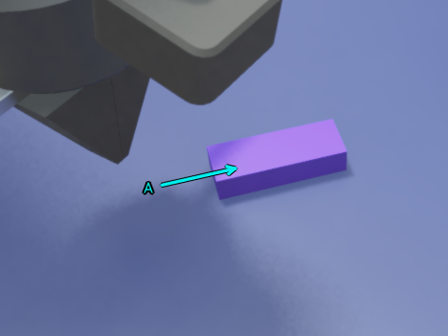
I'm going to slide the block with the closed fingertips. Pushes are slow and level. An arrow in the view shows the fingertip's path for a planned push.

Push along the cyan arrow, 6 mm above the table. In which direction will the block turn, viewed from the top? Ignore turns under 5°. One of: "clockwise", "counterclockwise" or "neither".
neither
